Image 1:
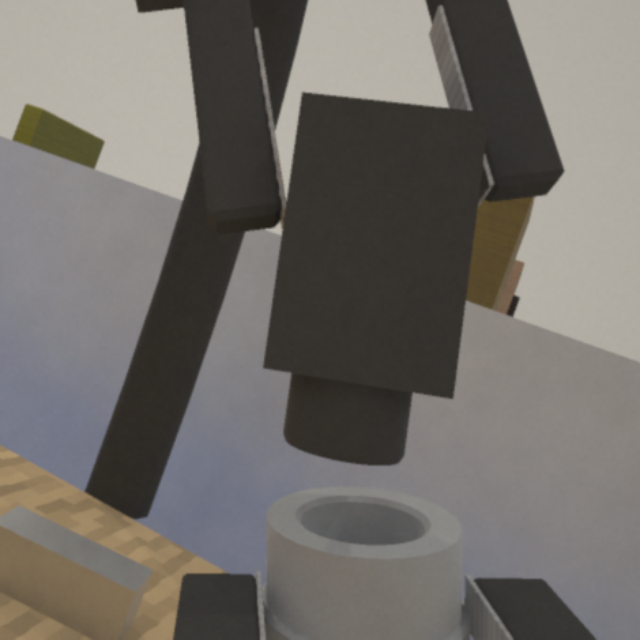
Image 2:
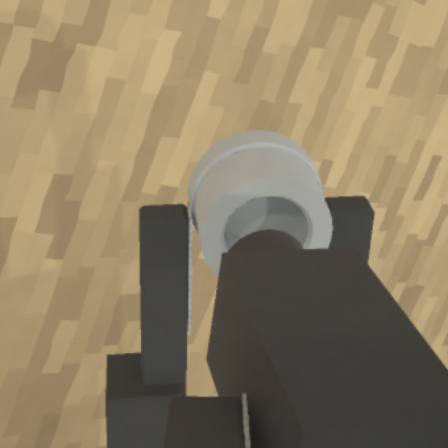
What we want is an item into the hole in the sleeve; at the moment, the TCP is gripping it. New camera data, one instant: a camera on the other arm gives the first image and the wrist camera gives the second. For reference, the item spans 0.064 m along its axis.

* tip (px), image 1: [342, 449]
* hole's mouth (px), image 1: [362, 518]
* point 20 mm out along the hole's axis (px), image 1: [362, 412]
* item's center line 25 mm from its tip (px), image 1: [359, 318]
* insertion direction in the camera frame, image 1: [-0.01, 1.00, -0.01]
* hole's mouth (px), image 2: [267, 235]
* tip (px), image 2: [261, 267]
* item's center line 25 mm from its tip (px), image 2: [297, 334]
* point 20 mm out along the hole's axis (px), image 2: [282, 285]
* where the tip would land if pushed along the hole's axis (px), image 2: [253, 236]
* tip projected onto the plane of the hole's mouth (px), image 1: [341, 517]
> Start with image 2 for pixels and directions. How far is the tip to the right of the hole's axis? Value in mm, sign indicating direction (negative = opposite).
-3.7
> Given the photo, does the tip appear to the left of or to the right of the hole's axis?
left
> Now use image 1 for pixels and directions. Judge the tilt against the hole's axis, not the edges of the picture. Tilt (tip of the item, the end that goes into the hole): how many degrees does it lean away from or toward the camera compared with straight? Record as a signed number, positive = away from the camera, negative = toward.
-4°
